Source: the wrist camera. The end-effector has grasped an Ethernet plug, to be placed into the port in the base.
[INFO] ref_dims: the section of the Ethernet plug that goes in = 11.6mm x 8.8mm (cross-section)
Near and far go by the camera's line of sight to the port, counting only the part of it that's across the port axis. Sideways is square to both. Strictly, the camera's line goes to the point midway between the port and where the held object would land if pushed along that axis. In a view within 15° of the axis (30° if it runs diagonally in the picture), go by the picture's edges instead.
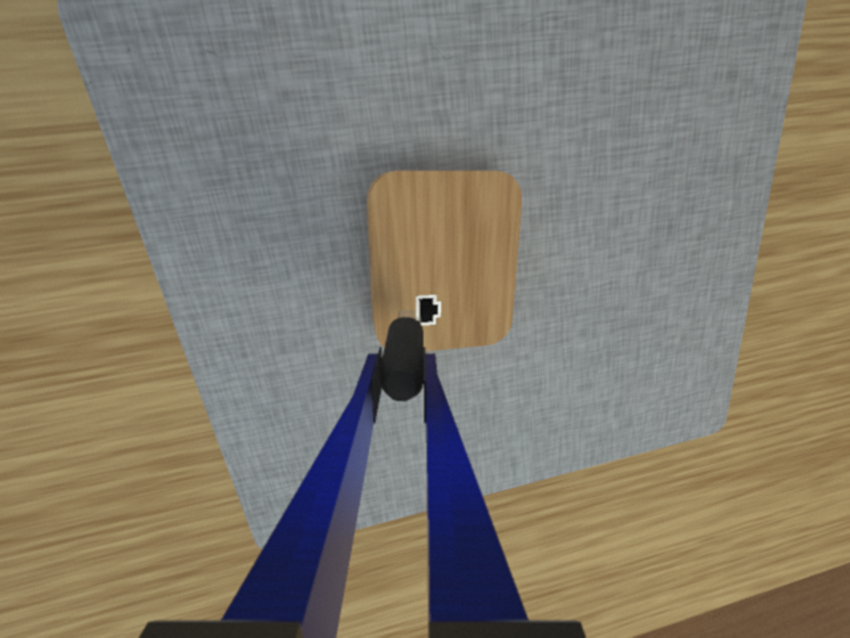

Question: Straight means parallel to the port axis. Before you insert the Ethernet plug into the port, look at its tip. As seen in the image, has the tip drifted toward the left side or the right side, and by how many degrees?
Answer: The right side, 11 degrees
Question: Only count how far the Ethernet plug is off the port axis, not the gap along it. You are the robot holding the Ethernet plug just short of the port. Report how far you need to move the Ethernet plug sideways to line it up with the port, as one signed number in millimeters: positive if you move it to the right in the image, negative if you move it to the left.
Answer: +9.6 mm
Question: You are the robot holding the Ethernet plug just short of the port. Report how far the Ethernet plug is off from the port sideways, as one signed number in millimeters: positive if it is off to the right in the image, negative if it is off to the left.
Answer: -9.6 mm
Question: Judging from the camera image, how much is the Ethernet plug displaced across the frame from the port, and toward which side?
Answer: 9.6 mm toward the left
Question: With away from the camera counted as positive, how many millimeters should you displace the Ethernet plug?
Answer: 5.2 mm
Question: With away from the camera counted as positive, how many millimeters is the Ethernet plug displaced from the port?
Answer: -5.2 mm
